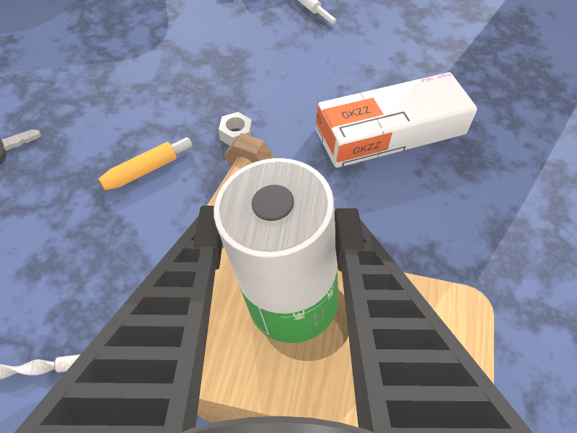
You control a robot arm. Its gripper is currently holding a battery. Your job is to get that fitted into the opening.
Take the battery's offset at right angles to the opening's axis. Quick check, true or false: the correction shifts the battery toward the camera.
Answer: True
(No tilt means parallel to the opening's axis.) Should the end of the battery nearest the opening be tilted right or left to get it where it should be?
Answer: left
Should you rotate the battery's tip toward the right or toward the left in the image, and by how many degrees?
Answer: Toward the left, 7.3°
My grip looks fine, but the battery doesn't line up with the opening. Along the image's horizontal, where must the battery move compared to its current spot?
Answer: To the right of it.
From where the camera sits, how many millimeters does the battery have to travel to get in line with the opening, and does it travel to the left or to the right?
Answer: 5.5 mm, to the right
